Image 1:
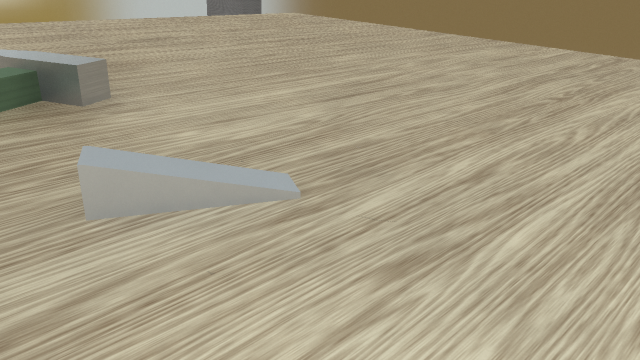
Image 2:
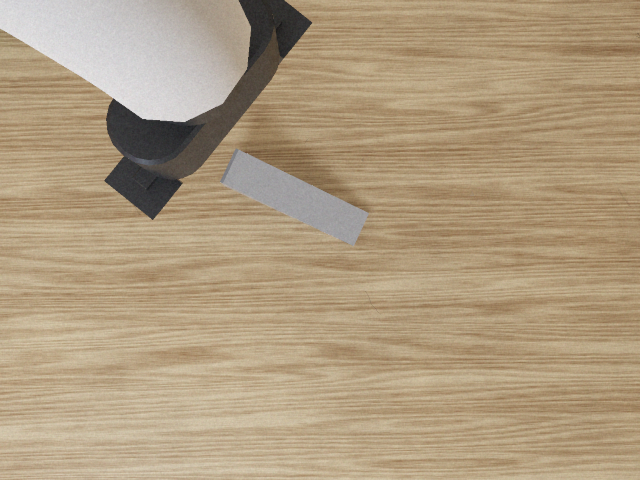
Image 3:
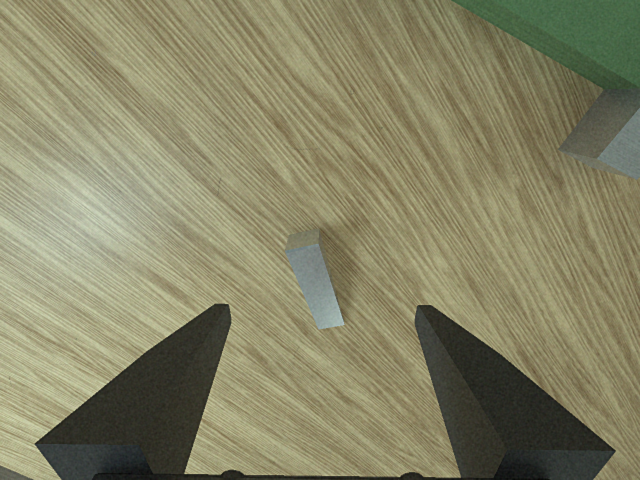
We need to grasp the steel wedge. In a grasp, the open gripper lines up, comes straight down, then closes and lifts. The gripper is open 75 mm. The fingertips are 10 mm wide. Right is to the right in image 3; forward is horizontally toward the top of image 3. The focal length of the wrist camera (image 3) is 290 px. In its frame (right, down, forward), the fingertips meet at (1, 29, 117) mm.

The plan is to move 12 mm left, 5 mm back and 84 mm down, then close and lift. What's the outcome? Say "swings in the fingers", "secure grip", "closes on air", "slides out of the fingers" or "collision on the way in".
secure grip
